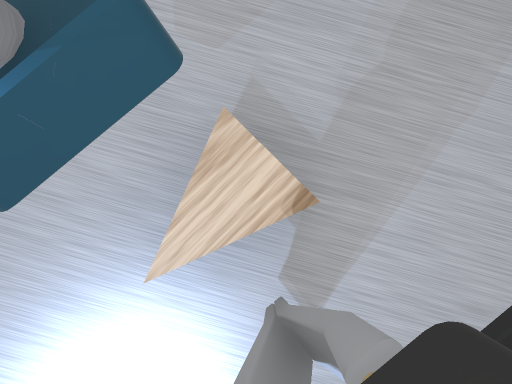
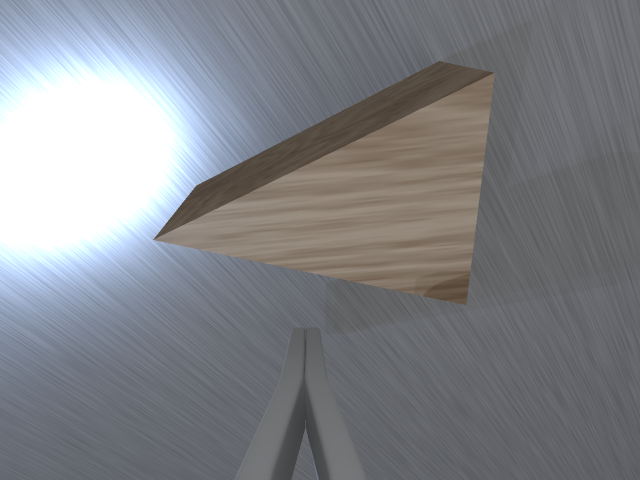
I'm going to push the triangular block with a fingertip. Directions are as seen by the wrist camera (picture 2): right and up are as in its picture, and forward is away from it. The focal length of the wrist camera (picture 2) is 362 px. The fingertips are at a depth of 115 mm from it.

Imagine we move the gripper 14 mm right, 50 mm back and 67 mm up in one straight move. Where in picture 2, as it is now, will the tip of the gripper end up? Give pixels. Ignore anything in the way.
(376, 70)

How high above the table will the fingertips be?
28 mm

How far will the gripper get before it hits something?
About 30 mm
